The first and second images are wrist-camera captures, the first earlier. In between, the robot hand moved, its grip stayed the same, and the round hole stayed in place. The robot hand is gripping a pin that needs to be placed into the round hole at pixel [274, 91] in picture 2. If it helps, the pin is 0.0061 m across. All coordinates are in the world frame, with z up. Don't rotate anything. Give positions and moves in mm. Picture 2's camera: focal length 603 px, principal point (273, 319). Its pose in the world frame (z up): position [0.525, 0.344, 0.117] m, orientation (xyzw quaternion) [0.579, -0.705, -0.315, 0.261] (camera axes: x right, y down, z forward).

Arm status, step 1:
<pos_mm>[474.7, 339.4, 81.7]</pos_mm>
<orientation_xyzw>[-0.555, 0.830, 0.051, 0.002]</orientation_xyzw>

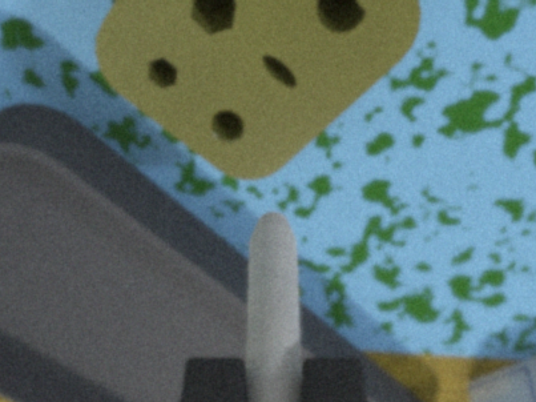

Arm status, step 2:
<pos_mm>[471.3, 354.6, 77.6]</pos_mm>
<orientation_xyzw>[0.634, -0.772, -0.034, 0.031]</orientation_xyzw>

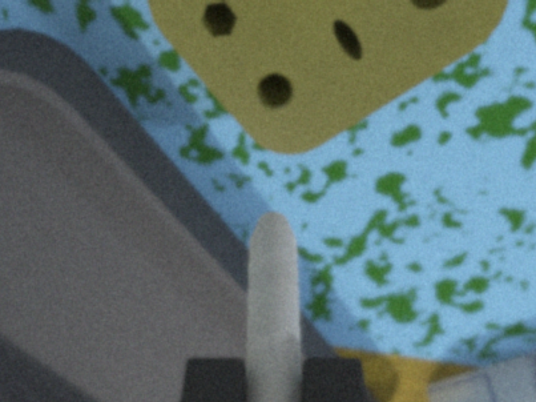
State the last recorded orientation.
[0.634, -0.772, -0.034, 0.031]
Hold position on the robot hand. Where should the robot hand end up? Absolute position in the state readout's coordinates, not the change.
[471.3, 354.6, 77.6]
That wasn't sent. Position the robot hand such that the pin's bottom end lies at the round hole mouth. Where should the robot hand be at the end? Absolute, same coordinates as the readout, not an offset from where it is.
[470.0, 354.4, 40.3]
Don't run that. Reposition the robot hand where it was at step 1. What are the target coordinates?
[474.7, 339.4, 81.7]
